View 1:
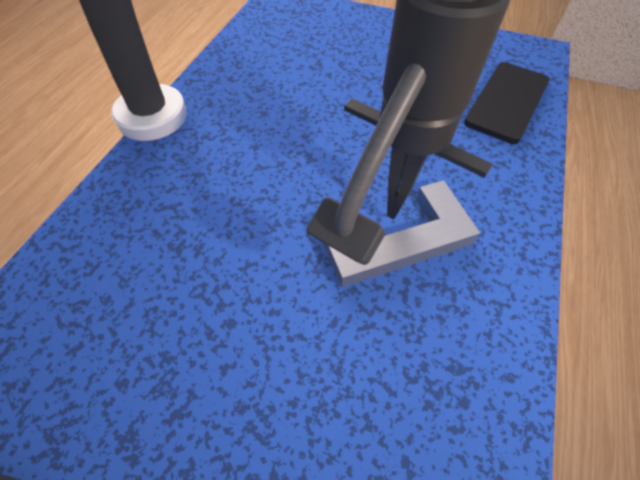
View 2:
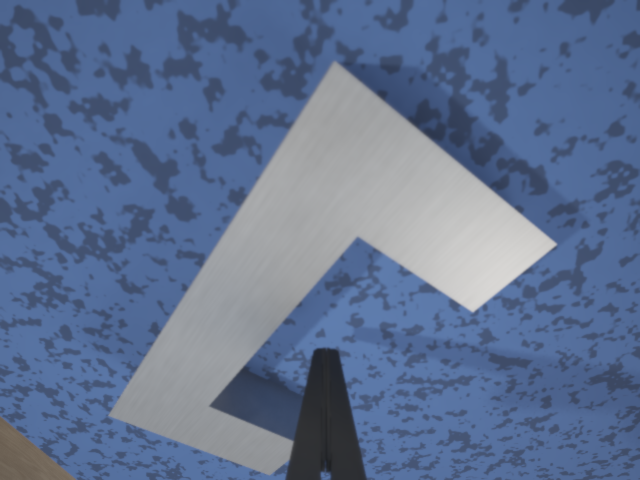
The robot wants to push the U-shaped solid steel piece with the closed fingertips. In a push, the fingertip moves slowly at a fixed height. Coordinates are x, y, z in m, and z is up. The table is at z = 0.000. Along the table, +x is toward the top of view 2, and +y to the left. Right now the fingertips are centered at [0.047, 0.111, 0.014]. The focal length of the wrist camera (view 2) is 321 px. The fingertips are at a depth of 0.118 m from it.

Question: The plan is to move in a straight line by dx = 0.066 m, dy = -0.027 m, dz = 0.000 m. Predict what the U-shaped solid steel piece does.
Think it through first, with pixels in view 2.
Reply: The push goes from [325, 353] to [429, 180].
In view 2, it goes mostly up.
The center of mass is at [272, 312]. Projected to the push's height, it's at [271, 318].
The push's line passes right of the center of mass.
Pushing up, right of the center of mass, turns it counterclockwise.
Answer: It slides, and turns counterclockwise by about 10° (seen from above).

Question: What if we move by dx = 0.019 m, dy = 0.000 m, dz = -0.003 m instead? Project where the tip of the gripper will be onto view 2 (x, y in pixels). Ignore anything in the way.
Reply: [326, 308]

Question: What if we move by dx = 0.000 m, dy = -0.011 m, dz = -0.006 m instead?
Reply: [354, 340]
